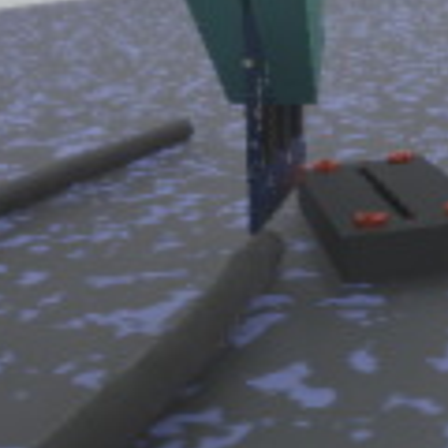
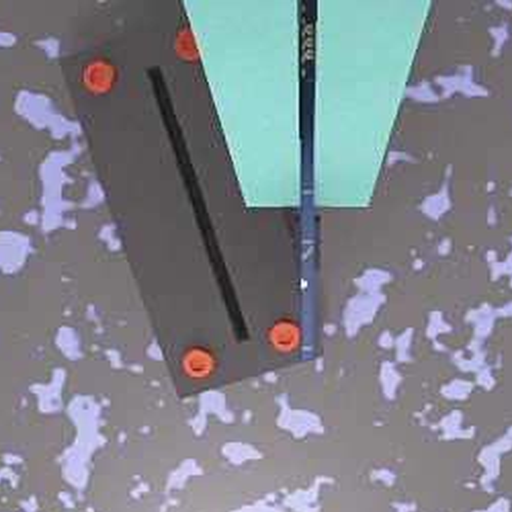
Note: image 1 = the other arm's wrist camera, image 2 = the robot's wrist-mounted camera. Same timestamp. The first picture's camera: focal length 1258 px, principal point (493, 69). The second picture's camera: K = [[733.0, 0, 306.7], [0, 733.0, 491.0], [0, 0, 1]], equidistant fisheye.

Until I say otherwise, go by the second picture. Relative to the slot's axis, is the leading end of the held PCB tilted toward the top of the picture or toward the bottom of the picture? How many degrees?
Up, 1°

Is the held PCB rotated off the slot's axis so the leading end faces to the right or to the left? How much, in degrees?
Right, 3°

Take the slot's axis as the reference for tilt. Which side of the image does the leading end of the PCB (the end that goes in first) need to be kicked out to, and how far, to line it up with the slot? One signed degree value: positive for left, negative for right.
3°

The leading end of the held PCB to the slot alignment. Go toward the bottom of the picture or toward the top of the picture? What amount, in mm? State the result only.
Down, 8 mm

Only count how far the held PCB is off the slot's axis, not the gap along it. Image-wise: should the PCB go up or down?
Down

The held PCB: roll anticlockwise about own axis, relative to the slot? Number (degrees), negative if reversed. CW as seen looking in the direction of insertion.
-16
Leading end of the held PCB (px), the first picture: (280, 202)
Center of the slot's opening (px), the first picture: (382, 190)
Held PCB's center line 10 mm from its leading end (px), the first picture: (279, 146)
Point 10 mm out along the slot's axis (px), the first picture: (378, 136)
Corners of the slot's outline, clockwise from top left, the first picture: (355, 168), (365, 167), (415, 217), (403, 219)
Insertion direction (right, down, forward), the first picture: [0.06, 0.99, 0.12]
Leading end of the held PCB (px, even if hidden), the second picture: (307, 154)
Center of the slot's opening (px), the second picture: (198, 204)
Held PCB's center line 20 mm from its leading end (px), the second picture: (307, 157)
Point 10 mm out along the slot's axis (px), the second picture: (192, 209)
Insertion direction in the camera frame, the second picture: [-0.06, -0.45, 0.89]
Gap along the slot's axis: 1 mm
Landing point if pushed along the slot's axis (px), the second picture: (306, 154)
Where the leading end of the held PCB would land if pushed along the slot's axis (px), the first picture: (280, 205)
